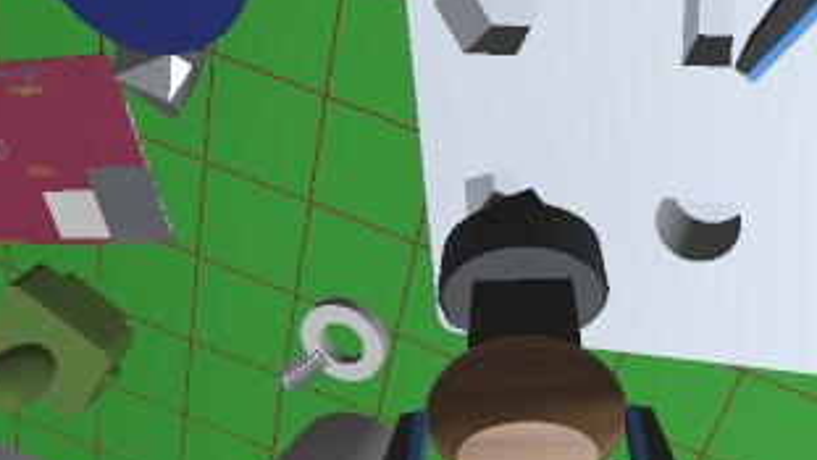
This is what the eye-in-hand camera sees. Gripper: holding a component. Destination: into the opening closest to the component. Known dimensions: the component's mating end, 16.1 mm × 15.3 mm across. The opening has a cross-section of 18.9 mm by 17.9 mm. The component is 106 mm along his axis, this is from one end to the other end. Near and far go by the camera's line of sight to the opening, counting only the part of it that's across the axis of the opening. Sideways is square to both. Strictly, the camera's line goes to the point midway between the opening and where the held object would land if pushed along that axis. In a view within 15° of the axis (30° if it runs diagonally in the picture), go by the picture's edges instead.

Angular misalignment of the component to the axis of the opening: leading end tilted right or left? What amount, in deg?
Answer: 10° left

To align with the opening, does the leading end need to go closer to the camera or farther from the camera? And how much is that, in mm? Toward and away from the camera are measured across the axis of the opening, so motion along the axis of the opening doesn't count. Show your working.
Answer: Leading end at (521, 221), opening at (498, 206)
Gap along the axis ≈ 7.2 mm
Pushed straight in, it lands at (529, 208)
Its miss has a component of 16.2 px closer to the camera
Scale that way ≈ 3.77 px/mm
Offset = 16.2 / 3.77 = 4.3 mm
Final answer: 4.3 mm farther

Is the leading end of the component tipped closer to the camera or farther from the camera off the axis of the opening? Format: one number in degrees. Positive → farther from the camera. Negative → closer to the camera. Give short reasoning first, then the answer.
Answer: Leading end at (521, 221)
50 mm back along its center line: (523, 307)
If it were straight, that would be at (448, 334)
The difference has a component of 57.0 px closer to the camera
At about 4.29 px/mm, that's 57.0 / 4.29 = 13.3 mm
Its rear end leans asin(13.3 / 50) = 15° that way, so its leading end points farther from the camera
Final answer: 15
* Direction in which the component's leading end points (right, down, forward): [-0.01, -0.48, 0.88]
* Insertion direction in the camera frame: [0.28, -0.57, 0.77]
